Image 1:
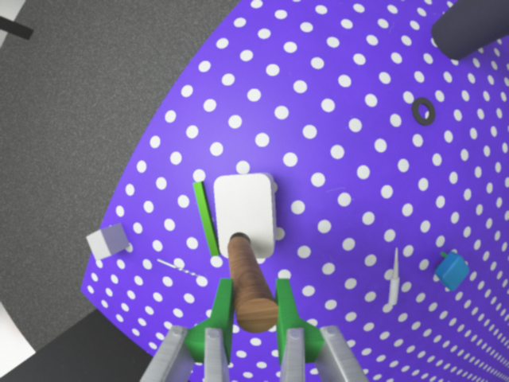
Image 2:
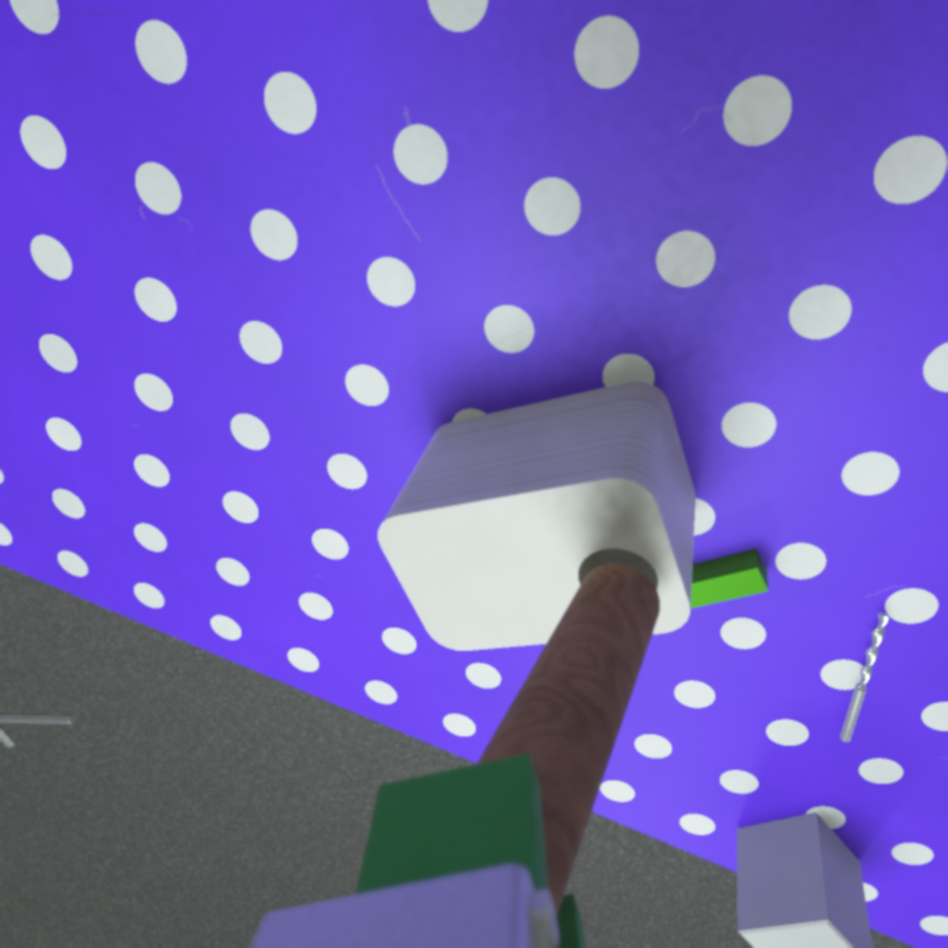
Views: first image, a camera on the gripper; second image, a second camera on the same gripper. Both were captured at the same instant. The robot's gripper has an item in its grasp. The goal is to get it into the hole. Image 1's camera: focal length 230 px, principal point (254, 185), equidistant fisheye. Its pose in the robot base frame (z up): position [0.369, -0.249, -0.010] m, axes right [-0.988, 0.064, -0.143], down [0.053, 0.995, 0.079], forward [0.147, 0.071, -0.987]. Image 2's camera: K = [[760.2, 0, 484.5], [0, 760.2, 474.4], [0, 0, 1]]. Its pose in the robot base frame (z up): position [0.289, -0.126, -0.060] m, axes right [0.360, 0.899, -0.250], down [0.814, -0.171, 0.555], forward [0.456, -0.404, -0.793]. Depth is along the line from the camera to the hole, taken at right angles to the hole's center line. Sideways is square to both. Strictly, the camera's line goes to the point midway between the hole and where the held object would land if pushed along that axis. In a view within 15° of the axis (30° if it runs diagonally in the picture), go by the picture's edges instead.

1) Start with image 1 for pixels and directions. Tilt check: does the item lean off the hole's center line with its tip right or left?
left
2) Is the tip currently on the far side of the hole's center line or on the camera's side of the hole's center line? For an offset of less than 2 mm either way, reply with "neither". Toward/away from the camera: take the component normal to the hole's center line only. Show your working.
Image 1: tip at (238, 247), hole at (239, 242)
Image 2: tip at (618, 601), hole at (617, 579)
Let g be the gap along the axis, d the offset away from image 1's camera, and s the offset to the right in image 1
s ≈ 1.4 mm
In image 1 it looks 4.4 mm out along the axis: 0.38 g + 0.93 d - 0.01 s = 4.4
In image 2 it looks 5.4 mm out along the axis: 0.67 g + 0.15 d - 0.73 s = 5.4
Solving: g = 9.4 mm, d = 0.9 mm
Answer: neither
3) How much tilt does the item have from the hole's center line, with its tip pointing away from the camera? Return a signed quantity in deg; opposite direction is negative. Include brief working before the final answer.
Tip at (238, 247)
50 mm back along its center line: (244, 268)
If it were straight, that would be at (224, 270)
The difference has a component of 10.9 px towards the camera
At about 1.22 px/mm, that's 10.9 / 1.22 = 8.9 mm
Its back end leans asin(8.9 / 50) = 10° that way, so its tip points away from the camera
Answer: 10
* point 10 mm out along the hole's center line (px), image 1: (237, 246)
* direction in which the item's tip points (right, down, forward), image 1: [-0.15, -0.04, 0.99]
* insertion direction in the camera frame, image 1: [0.14, -0.08, 0.99]
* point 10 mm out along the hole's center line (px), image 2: (613, 605)
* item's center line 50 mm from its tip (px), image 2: (567, 714)
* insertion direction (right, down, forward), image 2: [0.25, -0.56, 0.79]
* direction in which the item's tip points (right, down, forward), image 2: [0.36, -0.30, 0.88]
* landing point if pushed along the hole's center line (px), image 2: (622, 577)
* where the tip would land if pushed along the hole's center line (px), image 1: (240, 244)
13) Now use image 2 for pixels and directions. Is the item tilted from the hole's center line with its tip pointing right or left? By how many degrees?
right, 7°
